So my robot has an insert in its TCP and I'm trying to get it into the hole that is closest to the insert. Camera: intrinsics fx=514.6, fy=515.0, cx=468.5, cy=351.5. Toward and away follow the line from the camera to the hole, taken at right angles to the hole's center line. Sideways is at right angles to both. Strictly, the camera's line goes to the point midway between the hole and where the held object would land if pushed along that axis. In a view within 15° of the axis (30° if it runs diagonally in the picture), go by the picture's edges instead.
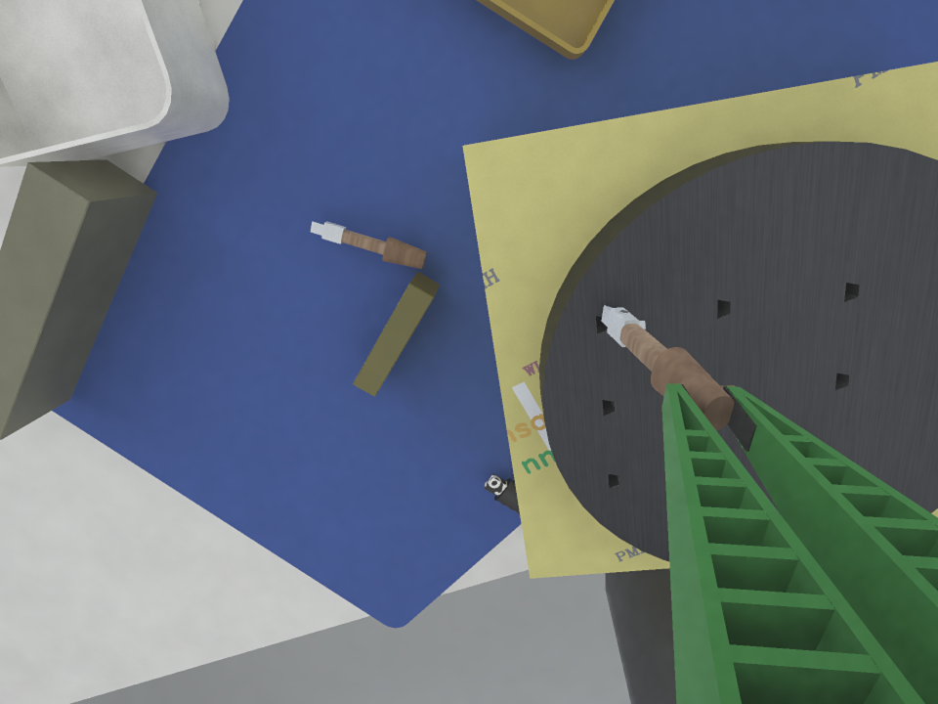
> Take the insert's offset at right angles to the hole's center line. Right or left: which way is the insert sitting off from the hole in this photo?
right
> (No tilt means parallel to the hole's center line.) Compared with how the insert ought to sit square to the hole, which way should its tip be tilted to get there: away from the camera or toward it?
Away from the camera
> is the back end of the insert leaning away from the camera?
yes
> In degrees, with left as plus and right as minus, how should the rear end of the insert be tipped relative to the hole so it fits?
+9°
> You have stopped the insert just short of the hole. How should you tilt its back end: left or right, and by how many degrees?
Left, 9°
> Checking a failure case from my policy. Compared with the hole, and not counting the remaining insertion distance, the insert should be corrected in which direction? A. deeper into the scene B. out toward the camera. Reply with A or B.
A
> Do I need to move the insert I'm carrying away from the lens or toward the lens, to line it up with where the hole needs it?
I need to move it away from the lens.
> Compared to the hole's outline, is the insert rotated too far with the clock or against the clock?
with
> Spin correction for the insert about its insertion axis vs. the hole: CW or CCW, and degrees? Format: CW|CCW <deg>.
CCW 11
